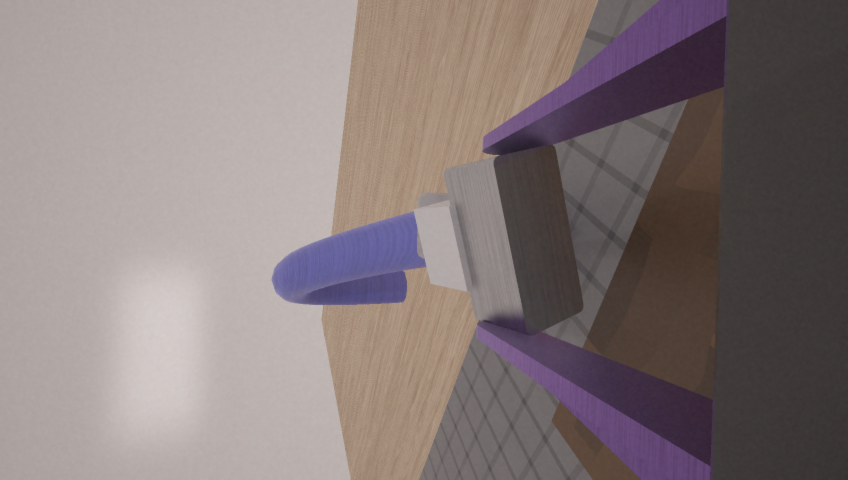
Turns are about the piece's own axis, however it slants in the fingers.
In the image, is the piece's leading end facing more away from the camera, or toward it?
away
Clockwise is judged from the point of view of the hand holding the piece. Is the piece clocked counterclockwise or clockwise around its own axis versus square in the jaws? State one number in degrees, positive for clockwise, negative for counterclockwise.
-17
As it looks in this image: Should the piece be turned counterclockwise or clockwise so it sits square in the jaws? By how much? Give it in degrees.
clockwise, 17°
